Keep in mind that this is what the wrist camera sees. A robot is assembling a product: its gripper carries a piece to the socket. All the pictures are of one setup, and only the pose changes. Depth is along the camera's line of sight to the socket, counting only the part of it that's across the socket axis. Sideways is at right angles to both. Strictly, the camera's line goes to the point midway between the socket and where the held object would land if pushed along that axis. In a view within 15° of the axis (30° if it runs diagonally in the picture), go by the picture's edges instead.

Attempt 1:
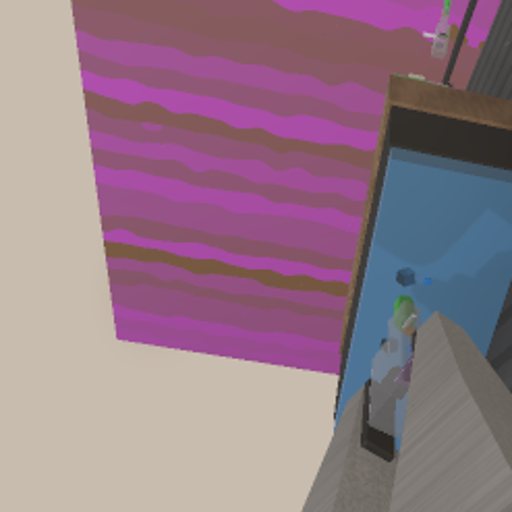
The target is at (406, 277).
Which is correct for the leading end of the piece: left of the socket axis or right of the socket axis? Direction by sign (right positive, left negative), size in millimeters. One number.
-1
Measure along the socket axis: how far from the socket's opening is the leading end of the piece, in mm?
8 mm

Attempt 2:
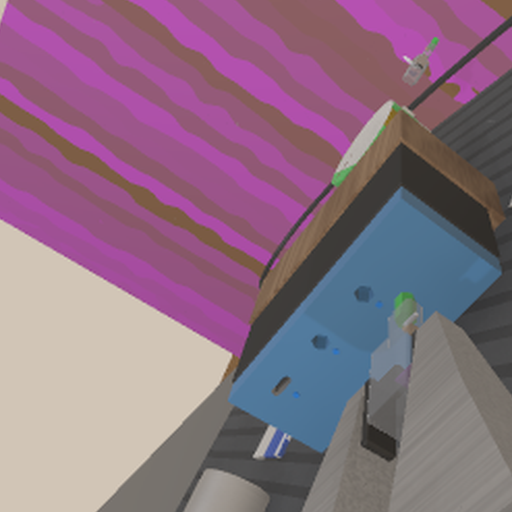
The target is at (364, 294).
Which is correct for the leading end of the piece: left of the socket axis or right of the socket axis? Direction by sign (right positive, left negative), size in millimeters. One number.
11
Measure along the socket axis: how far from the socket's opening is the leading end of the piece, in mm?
24 mm

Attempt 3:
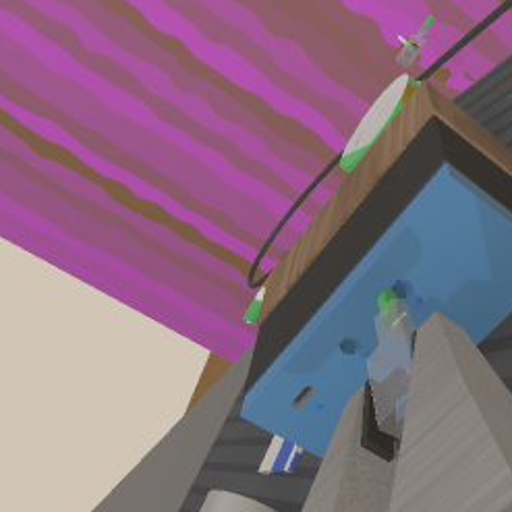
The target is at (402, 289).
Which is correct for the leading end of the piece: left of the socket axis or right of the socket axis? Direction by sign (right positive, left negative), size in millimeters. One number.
-4
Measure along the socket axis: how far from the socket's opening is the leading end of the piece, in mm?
2 mm

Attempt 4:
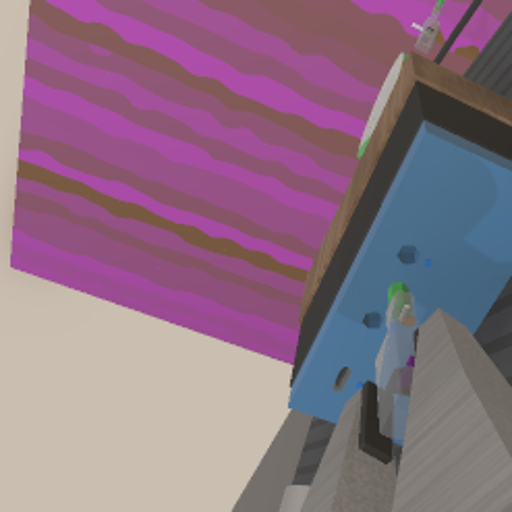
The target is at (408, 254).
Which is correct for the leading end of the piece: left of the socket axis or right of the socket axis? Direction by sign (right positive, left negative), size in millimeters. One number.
-3
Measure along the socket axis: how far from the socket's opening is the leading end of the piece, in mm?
8 mm

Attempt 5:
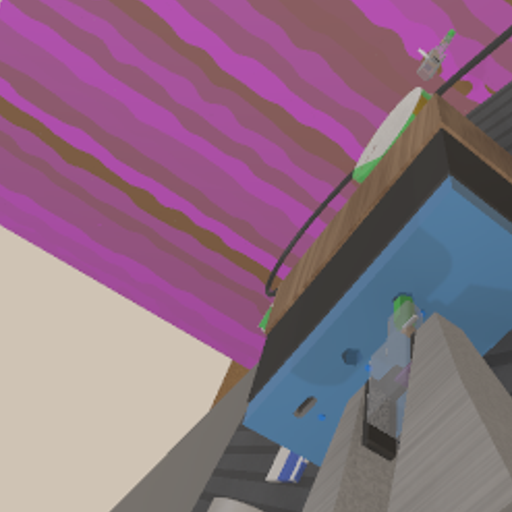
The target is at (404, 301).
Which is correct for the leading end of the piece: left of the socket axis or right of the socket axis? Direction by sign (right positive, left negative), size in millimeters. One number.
0
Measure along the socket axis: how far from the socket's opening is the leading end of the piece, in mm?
1 mm

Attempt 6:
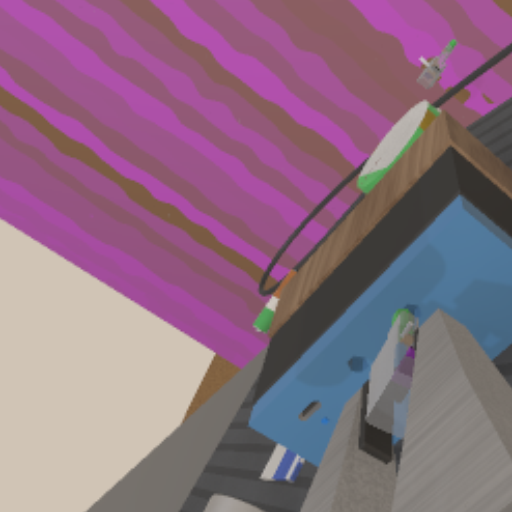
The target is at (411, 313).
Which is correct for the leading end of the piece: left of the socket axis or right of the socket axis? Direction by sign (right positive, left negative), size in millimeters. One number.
-2
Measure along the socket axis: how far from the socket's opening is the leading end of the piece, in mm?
5 mm

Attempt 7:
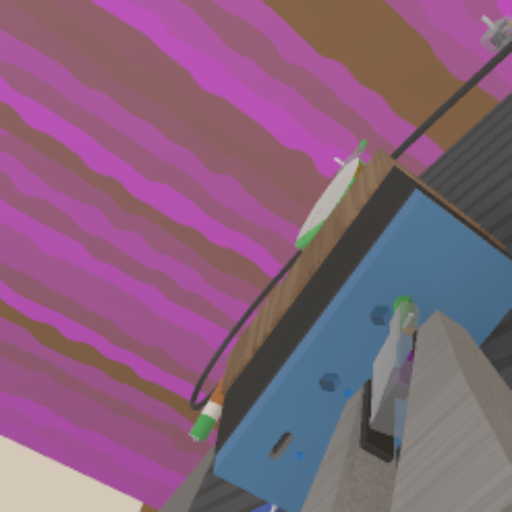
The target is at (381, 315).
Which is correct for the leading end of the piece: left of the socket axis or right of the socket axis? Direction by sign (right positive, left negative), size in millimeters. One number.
6
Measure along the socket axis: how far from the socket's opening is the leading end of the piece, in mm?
1 mm

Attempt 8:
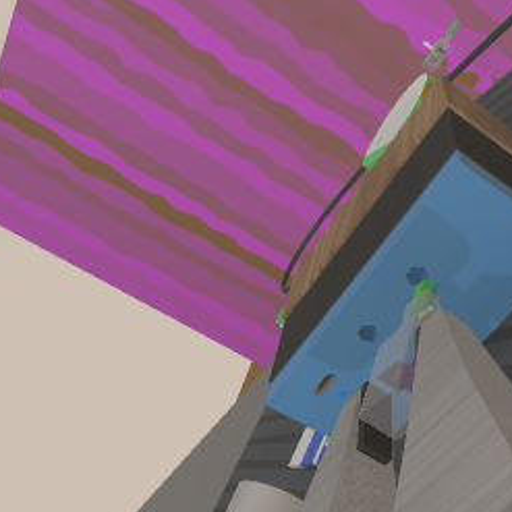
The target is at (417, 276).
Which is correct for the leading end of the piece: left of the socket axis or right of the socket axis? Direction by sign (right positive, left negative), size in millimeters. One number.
2
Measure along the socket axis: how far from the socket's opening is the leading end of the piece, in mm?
8 mm
